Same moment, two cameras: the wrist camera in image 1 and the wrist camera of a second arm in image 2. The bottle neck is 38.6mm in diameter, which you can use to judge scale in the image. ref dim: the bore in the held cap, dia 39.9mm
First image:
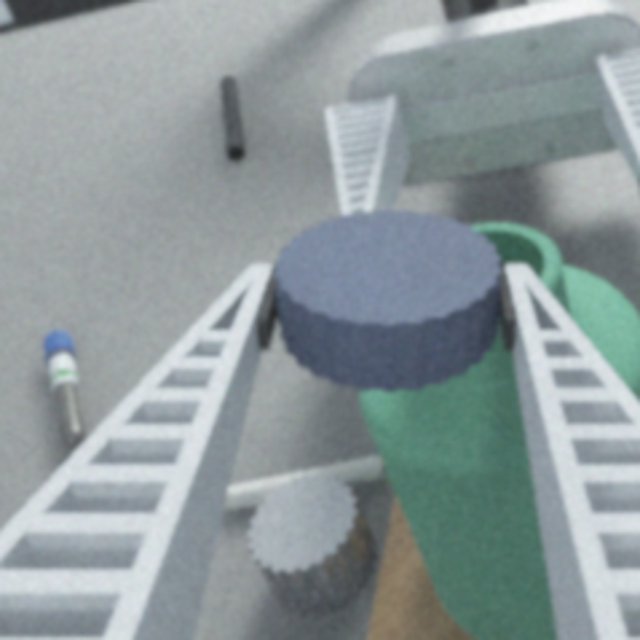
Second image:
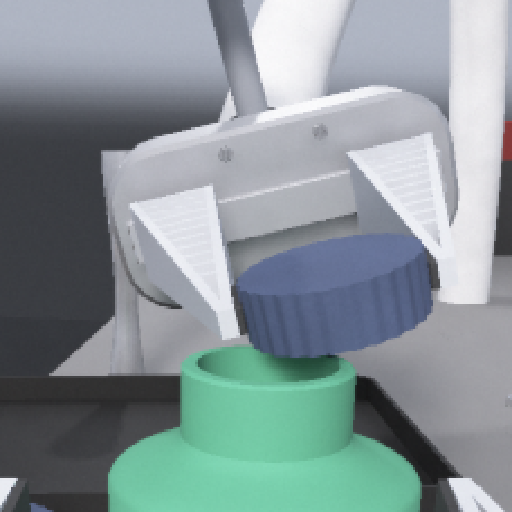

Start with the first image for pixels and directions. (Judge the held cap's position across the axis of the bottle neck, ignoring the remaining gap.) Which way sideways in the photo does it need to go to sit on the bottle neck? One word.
right
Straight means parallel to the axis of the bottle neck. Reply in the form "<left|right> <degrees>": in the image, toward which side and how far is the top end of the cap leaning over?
right 15.2
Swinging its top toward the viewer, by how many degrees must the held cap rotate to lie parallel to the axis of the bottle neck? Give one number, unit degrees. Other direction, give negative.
+3.6
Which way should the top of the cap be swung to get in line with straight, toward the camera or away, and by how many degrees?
Toward the camera, 3.6°
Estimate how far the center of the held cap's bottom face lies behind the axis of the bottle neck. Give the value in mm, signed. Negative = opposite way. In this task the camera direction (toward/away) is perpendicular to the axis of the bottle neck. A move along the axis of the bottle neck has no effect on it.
-16
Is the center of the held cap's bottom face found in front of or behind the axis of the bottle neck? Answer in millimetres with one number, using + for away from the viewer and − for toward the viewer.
-16
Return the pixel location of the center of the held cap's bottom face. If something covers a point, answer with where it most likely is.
[389, 321]
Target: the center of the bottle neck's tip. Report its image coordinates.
[475, 271]
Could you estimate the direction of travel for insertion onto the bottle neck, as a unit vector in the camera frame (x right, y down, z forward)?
[0.25, 0.82, 0.51]
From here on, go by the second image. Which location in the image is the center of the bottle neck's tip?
[268, 363]
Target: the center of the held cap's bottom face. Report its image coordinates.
[339, 320]
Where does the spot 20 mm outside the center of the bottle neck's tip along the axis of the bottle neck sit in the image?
[271, 272]
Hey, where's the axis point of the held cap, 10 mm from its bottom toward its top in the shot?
[332, 281]
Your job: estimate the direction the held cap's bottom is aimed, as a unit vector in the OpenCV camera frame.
[0.22, 0.89, 0.40]
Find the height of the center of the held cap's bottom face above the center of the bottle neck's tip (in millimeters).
6
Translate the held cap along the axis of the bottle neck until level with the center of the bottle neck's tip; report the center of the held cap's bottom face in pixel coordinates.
[338, 345]
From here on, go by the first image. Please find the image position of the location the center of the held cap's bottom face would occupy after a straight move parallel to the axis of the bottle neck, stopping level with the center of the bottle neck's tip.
[397, 343]
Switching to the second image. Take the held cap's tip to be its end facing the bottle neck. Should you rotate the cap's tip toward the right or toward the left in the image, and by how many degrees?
Toward the left, 13.7°
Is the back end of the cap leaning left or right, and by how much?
Left, 13.7°
